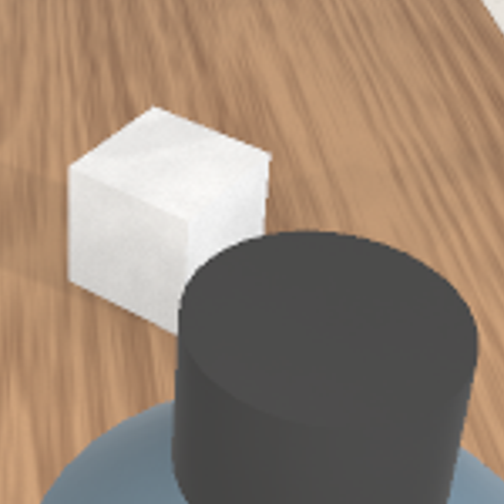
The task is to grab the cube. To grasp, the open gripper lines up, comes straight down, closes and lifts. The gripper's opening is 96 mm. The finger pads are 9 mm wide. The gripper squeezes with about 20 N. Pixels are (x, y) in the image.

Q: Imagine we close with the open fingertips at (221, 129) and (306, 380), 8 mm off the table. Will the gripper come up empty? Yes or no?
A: Yes
